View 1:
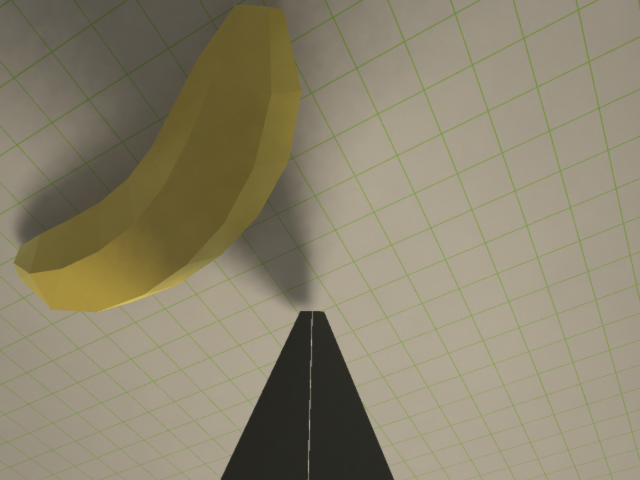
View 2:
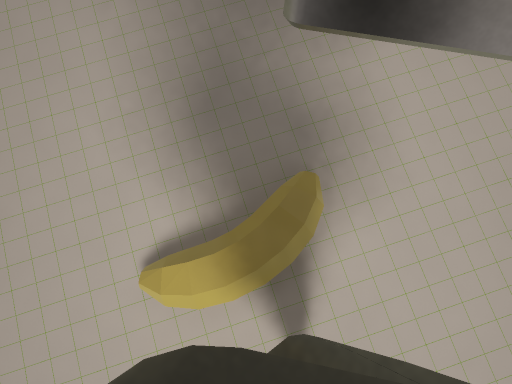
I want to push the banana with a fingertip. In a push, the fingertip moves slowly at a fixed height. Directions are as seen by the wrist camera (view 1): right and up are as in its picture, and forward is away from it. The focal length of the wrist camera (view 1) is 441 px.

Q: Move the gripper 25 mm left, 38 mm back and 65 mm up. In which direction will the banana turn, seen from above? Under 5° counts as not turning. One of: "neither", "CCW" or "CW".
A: CCW

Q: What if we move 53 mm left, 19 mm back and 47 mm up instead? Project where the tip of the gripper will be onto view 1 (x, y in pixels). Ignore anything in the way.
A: [106, 161]

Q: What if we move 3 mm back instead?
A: [311, 332]

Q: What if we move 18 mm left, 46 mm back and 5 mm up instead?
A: [214, 354]
